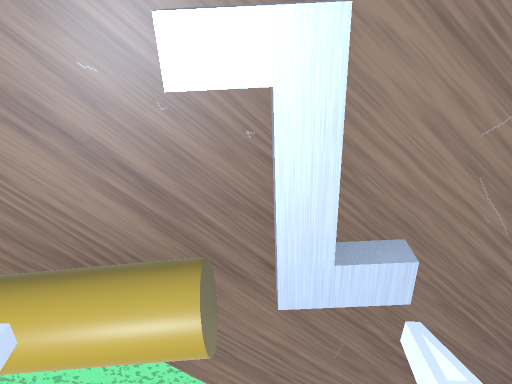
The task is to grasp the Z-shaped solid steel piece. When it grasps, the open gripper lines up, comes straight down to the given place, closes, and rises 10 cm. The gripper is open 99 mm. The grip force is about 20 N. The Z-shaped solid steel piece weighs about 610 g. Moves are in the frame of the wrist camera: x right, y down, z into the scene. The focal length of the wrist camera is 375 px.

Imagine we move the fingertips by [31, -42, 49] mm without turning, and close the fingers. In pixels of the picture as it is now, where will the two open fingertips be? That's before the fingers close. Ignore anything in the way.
[177, 174] and [432, 175]

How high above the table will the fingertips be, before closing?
10 mm

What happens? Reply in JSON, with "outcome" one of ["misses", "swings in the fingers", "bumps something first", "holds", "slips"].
{"outcome": "holds"}
